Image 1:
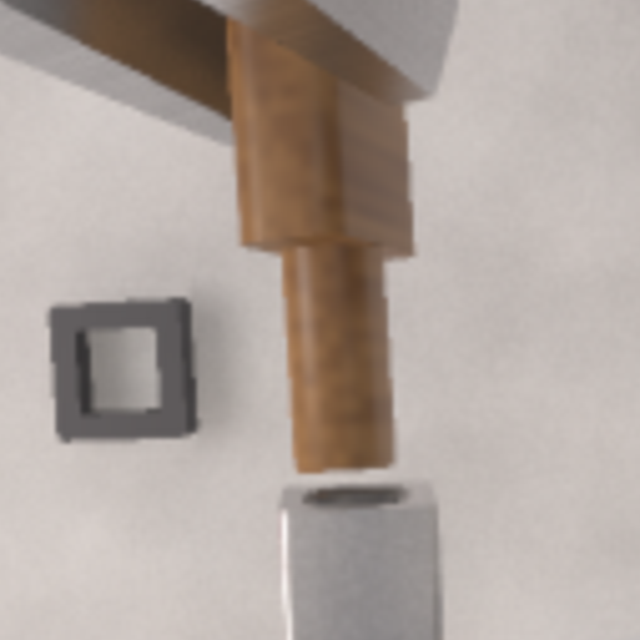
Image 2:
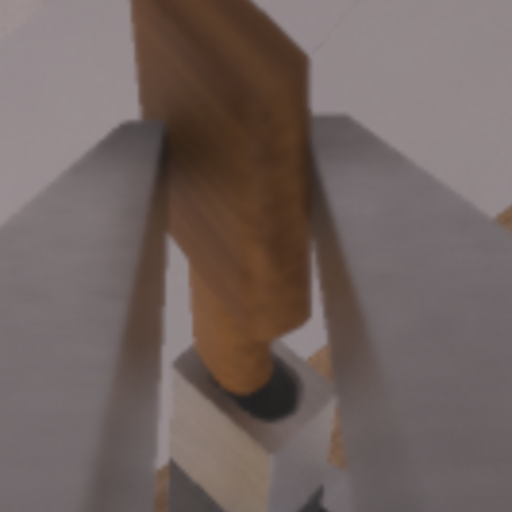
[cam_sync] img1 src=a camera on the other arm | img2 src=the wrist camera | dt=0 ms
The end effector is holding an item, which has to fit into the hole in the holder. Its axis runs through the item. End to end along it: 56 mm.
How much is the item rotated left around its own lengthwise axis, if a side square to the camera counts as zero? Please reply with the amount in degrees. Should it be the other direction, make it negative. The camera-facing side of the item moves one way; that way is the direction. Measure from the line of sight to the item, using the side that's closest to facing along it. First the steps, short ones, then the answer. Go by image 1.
Across its leading end, its midline runs from [307, 472] to [386, 467]
Square to the camera, that would run from [305, 472] to [387, 467]
So it's rolled about 17° left
Final answer: 17
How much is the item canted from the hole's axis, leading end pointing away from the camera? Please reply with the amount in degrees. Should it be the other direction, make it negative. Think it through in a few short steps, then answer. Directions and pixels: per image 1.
If it were straight, the item would be seen about 84° from end-on
It's seen about 89° from end-on
Its tail end leans 89 - 84 = 5° away from the camera, so its leading end points towards the camera
Final answer: -5
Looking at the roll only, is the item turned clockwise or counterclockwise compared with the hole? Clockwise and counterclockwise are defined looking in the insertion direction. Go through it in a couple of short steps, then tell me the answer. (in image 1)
Across its leading end, its midline runs from [307, 472] to [386, 467]
Matched to the hole, that would run from [305, 472] to [387, 467]
So it's rolled about 16° clockwise
Final answer: Clockwise
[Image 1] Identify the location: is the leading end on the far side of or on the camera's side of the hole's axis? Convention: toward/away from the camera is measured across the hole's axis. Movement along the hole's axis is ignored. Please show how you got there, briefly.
Image 1: leading end at [346, 469], hole at [357, 495]
Image 2: leading end at [232, 356], hole at [254, 377]
Let g be the gap along the axis, d the offset away from image 1's camera, and s the offset to the right in image 1
s ≈ -0.8 mm
In image 1 it looks 2.3 mm out along the axis: 0.99 g + 0.13 d = 2.3
In image 2 it looks -3.0 mm across the axis (right is positive): -0.8 d + 0.6 s = -3.0
Solving: g = 1.9 mm, d = 3.2 mm
Final answer: Far side
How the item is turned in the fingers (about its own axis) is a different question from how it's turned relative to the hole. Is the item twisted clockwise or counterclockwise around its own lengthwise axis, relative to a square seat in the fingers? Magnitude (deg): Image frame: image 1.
29° counterclockwise
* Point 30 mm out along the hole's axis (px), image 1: [341, 146]
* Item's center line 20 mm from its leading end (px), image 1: [332, 243]
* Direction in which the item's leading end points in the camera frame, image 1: [0.06, 1.00, 0.00]
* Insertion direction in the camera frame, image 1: [0.05, 0.99, 0.09]
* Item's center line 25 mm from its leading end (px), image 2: [225, 219]
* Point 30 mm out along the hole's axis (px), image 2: [267, 221]
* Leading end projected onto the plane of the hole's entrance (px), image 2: [232, 365]
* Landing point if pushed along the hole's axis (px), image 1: [347, 491]
